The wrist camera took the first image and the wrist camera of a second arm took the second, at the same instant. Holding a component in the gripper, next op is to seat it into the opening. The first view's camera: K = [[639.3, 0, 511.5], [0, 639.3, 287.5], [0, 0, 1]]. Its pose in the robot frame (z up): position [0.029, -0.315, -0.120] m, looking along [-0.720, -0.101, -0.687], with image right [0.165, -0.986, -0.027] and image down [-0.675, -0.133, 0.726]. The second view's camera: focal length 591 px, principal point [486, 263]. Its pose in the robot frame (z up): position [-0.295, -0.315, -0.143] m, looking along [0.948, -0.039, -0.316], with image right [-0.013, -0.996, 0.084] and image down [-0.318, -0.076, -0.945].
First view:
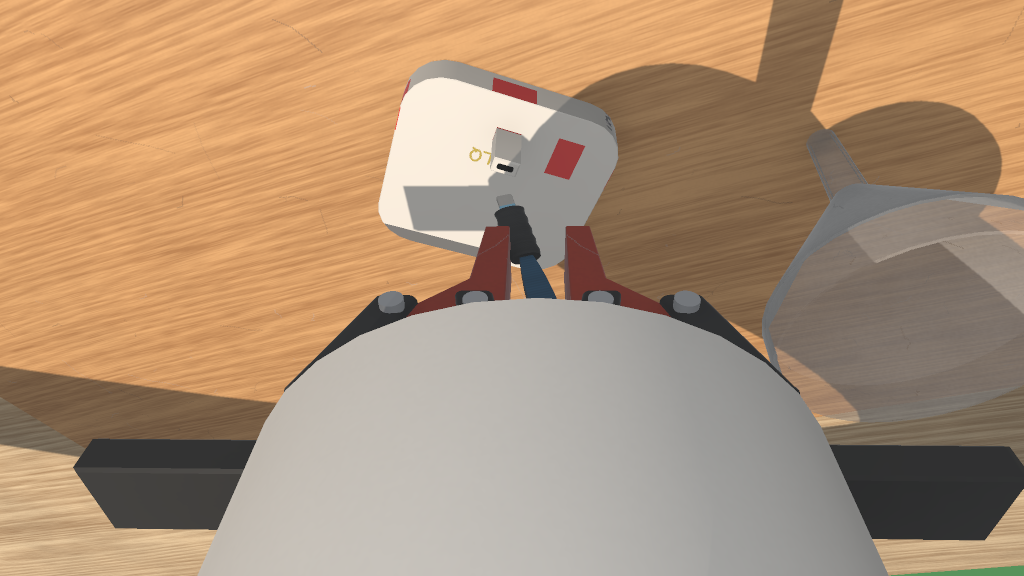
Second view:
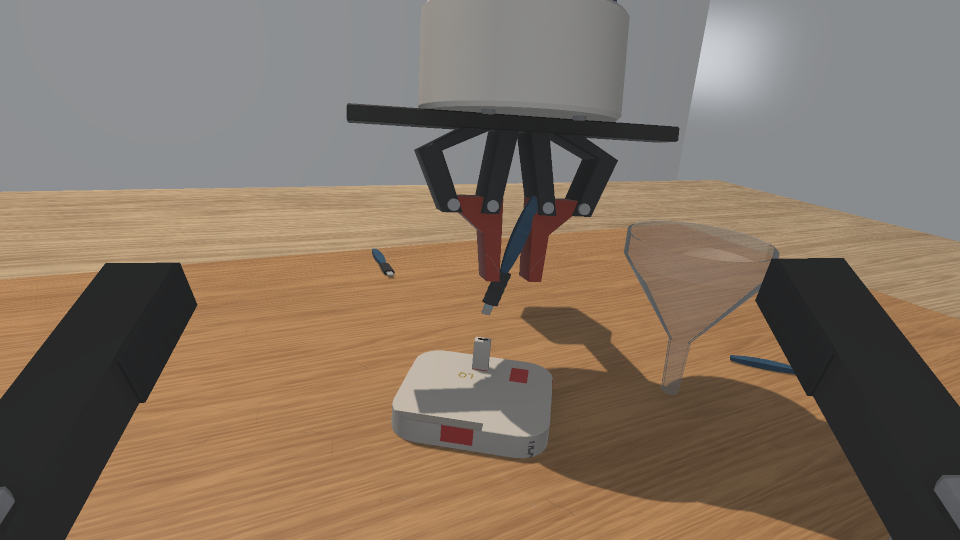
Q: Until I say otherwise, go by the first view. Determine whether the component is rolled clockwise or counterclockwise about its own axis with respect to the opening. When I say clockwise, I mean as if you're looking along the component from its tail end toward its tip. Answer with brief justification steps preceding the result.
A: Across its tip, its midline runs from [496, 198] to [511, 195]
Matched to the opening, that would run from [496, 196] to [511, 197]
So it's rolled about 20° counterclockwise
So: counterclockwise
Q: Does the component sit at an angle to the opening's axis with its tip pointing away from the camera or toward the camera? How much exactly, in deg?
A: toward, 4 degrees
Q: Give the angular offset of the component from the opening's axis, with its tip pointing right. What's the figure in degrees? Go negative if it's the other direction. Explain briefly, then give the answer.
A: Tip at [503, 196]
20 mm back along its center line: [525, 257]
If it were straight, that would be at [500, 254]
The difference has a component of 25.7 px right
At about 4.57 px/mm, that's 25.7 / 4.57 = 5.6 mm
Its tail end leans asin(5.6 / 20) = 16° that way, so its tip points left
So: -16
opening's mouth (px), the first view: [505, 167]
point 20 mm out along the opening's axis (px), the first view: [502, 219]
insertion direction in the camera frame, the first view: [0.03, -0.73, 0.69]
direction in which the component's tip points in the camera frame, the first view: [-0.25, -0.76, 0.60]
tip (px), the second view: [485, 313]
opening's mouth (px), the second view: [482, 339]
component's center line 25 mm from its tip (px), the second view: [508, 261]
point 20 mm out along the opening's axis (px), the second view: [486, 295]
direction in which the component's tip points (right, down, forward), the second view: [-0.37, 0.87, 0.33]
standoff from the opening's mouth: 11.7 mm
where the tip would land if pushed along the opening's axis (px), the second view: [483, 339]
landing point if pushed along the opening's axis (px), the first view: [505, 167]
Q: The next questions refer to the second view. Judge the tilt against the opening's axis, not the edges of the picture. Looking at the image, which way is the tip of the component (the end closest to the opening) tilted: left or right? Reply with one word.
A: left
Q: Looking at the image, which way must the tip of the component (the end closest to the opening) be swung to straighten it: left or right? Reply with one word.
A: right
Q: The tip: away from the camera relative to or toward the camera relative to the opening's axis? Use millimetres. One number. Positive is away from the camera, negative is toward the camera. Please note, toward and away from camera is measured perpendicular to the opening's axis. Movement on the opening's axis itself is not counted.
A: 0.1
